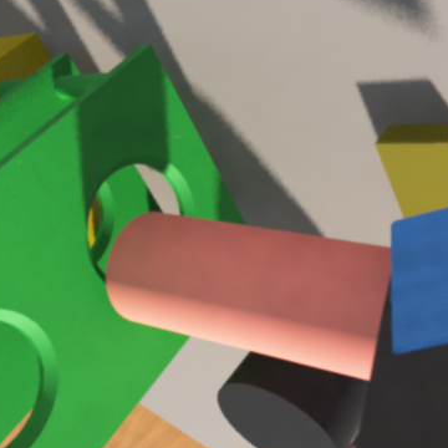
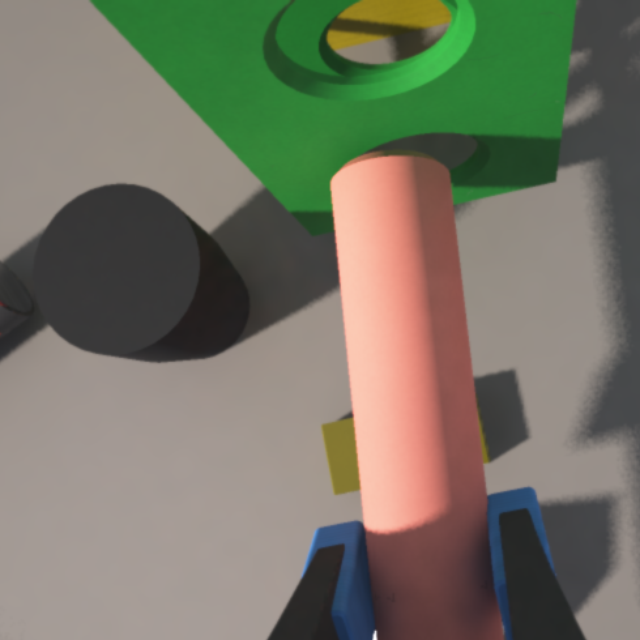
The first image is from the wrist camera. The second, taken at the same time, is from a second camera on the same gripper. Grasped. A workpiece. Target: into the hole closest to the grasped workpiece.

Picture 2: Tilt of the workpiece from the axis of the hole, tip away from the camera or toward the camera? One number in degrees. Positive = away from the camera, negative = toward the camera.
-0.5
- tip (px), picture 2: [389, 170]
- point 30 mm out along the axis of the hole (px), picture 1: [257, 235]
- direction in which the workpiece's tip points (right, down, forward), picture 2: [-0.11, -0.99, 0.10]
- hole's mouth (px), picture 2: [417, 168]

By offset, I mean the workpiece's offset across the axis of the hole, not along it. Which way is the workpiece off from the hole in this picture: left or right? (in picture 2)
left

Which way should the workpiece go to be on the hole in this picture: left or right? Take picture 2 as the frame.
right
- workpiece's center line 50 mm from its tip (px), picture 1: [356, 307]

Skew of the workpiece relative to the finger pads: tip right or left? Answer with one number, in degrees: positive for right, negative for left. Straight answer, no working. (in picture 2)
4.7
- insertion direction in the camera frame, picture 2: [-0.19, -0.98, 0.11]

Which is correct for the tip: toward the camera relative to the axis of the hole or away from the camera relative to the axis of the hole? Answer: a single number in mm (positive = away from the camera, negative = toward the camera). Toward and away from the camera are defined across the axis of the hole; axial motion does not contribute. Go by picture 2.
-6.1

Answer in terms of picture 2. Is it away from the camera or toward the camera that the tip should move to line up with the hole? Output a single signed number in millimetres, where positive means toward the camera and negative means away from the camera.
-6.1
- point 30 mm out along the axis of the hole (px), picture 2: [446, 318]
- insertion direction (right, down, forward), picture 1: [-0.84, -0.04, 0.54]

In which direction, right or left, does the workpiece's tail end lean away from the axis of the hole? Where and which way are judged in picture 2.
left

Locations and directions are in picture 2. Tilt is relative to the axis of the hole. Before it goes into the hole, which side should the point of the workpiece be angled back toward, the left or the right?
It should be angled back toward the left.
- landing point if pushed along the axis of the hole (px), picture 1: [135, 264]
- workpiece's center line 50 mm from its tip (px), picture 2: [418, 439]
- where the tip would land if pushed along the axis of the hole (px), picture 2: [387, 160]
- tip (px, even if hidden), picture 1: [141, 265]
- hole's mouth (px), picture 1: [144, 225]
